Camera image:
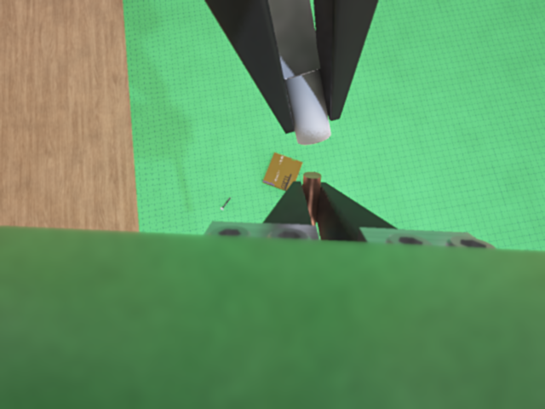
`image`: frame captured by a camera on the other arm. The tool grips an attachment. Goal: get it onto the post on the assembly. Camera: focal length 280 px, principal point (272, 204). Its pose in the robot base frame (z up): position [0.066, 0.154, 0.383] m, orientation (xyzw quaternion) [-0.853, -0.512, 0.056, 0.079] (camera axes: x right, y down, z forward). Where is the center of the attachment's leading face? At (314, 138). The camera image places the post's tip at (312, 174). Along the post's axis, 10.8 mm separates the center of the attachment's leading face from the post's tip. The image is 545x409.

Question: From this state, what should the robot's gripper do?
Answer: Tilt the attachment's back end 16.3 degrees right and 3.2 degrees to the far side, pivoting on its leading end. Shift the attachment 0.5 mm right and 3.4 mm to the near side. Then guide it straight on.
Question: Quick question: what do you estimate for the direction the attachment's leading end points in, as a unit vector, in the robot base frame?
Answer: [0.77, -0.12, -0.62]
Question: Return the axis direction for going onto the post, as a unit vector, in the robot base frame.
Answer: [0.67, -0.39, -0.64]
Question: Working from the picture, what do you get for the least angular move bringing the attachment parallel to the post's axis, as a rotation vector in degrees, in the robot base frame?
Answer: [-10, 4, -13]
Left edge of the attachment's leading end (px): (297, 142)
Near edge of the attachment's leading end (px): (313, 144)
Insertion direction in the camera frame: [-0.02, 0.88, 0.48]
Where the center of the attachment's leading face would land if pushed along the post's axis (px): (311, 170)
